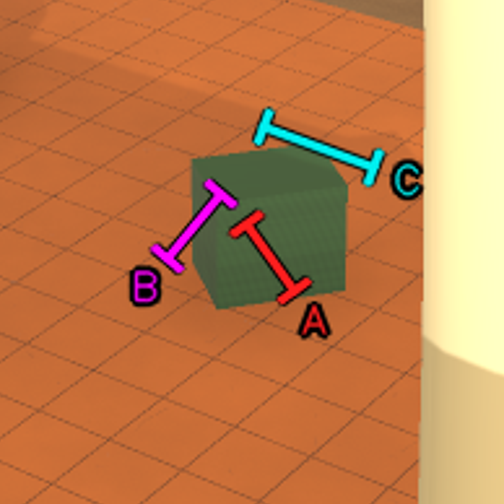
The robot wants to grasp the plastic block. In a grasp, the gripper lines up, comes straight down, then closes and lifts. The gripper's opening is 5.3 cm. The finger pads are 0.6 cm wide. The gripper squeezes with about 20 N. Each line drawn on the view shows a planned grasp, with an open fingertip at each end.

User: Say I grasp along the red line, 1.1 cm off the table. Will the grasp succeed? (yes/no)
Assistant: yes
